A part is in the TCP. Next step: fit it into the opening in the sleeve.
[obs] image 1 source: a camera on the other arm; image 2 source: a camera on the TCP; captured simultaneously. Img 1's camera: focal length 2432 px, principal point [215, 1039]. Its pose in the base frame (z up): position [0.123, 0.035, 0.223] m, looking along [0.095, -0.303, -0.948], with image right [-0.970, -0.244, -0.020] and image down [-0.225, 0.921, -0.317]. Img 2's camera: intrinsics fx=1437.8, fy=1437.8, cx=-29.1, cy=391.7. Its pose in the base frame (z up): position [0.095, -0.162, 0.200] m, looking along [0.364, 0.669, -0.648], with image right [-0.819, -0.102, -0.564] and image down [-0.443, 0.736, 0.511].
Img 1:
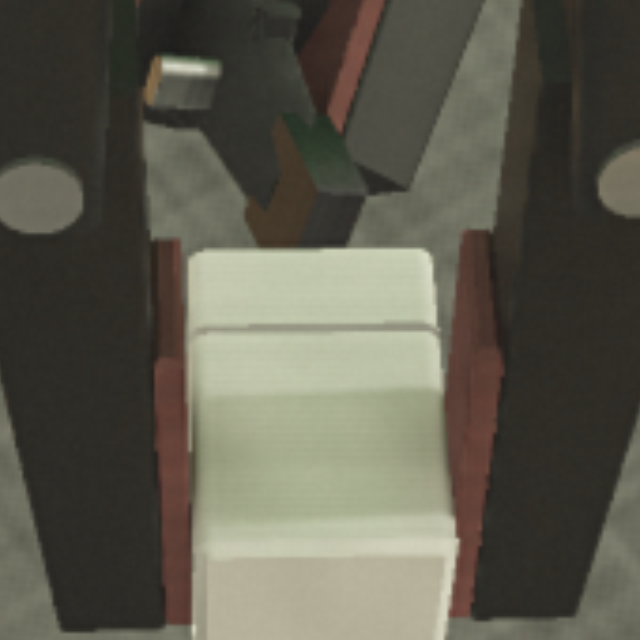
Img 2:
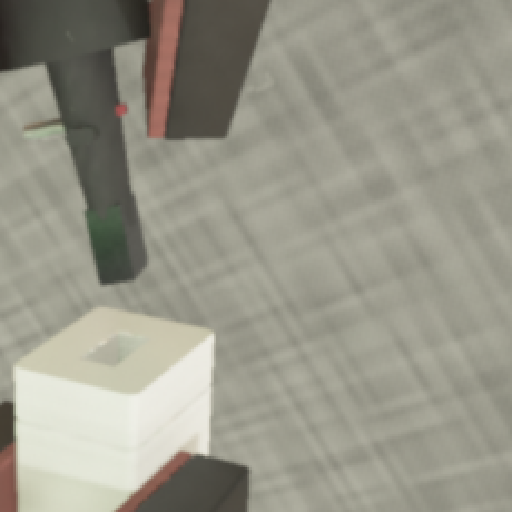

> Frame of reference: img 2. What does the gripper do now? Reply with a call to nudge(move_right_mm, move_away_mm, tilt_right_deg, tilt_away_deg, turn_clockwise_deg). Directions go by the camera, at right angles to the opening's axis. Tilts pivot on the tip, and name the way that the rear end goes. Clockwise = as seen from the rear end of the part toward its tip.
nudge(-0.9, 1.9, 12, -11, 18)
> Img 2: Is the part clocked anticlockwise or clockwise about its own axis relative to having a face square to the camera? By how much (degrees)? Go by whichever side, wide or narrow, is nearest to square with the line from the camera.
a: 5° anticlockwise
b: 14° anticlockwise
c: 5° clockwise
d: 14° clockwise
d
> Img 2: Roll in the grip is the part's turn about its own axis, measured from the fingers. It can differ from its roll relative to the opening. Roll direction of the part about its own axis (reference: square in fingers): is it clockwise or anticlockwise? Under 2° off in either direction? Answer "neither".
clockwise
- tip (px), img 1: [323, 243]
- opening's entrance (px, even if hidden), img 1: [304, 363]
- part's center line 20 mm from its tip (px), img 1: [235, 63]
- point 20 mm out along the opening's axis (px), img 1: [292, 150]
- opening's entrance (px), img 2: [116, 348]
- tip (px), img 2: [125, 275]
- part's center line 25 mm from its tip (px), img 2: [77, 47]
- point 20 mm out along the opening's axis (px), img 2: [118, 179]
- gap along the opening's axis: 10 mm
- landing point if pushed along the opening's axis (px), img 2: [123, 355]
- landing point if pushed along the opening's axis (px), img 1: [330, 348]
